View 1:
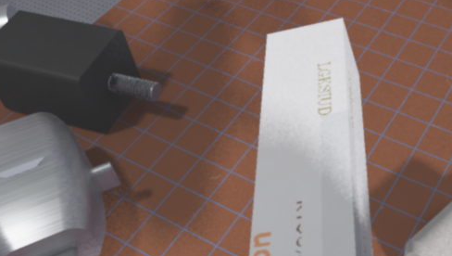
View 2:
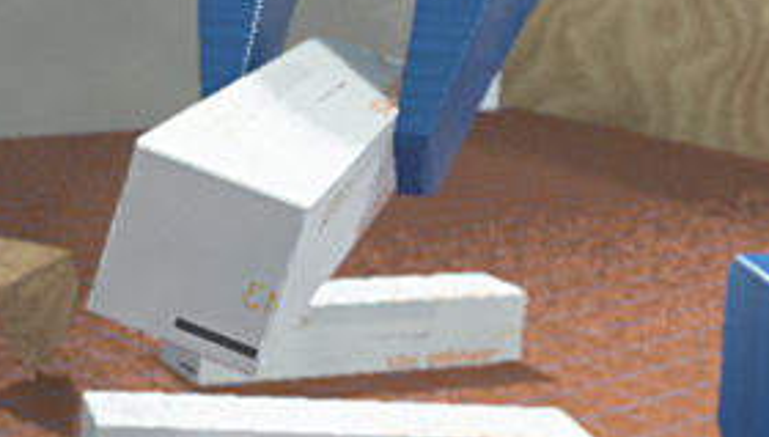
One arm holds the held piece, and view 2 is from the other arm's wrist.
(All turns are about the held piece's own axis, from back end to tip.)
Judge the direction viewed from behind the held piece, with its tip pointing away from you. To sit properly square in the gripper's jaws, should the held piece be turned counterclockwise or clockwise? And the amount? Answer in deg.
Clockwise, 15°
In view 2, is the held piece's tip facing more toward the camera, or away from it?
Toward
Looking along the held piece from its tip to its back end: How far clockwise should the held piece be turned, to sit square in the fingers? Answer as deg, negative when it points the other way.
-15
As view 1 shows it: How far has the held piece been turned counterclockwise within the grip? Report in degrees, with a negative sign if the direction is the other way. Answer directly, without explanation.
15
